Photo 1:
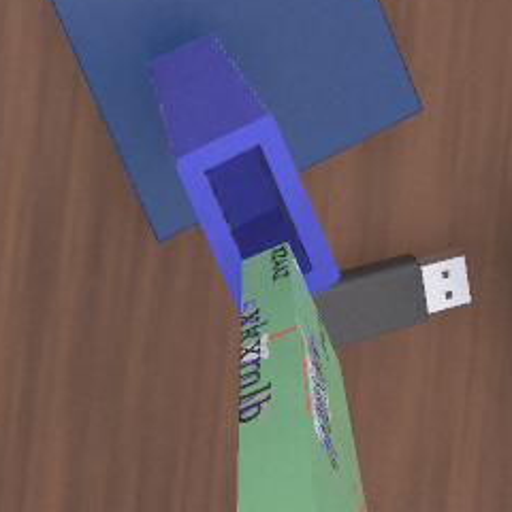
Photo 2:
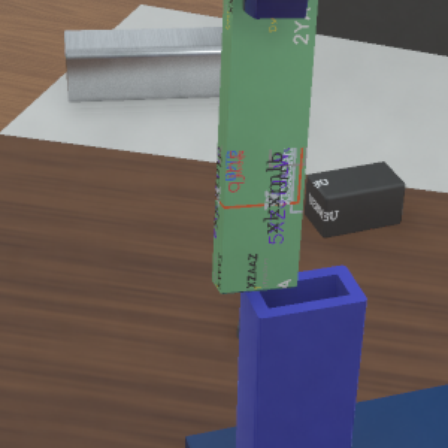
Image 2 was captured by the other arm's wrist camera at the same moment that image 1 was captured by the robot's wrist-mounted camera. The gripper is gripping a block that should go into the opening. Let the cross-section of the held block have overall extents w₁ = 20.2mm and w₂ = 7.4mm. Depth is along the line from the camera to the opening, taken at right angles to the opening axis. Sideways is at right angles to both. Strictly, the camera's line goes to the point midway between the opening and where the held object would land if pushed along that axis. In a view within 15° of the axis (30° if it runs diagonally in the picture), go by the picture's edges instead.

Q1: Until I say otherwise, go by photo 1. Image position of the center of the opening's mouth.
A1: [259, 221]
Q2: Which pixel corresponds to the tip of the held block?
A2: [290, 310]
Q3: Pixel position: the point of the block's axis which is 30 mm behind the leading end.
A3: [304, 455]
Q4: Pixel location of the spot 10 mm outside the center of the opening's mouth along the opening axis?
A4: [273, 251]
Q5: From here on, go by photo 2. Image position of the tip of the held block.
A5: [254, 285]
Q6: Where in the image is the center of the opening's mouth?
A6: [303, 291]
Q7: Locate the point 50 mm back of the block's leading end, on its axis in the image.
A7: [265, 93]
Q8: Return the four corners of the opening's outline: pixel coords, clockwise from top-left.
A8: [256, 287], [337, 274], [350, 294], [268, 308]
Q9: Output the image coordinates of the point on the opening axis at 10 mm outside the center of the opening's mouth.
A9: [305, 258]
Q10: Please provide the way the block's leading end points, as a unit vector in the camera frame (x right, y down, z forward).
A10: [-0.06, 0.91, 0.40]
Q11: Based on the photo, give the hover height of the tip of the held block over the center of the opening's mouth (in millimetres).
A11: 3.4 mm
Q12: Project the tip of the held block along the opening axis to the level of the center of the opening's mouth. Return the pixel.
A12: [254, 296]
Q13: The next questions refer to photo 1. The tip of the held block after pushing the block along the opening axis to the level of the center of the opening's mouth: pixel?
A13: [285, 298]
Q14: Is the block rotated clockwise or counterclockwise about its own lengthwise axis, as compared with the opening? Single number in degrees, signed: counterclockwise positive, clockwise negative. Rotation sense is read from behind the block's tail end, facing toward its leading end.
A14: 0
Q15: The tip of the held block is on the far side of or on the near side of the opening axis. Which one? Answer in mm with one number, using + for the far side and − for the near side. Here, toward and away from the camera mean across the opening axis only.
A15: 13.0
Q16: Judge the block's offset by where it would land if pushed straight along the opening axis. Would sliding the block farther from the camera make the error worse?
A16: Yes
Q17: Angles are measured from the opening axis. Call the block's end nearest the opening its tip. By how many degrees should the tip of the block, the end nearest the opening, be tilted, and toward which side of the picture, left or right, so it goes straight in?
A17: 10° to the left
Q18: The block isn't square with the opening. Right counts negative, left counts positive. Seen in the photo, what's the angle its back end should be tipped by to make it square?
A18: -10°
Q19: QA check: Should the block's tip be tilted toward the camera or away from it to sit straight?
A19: The tip should be tilted 5° toward the camera.
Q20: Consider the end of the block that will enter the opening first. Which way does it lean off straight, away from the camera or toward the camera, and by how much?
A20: Away from the camera, 5°
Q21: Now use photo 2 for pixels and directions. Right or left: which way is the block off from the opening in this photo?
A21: It's off to the left.
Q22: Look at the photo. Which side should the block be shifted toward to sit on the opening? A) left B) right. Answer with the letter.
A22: B
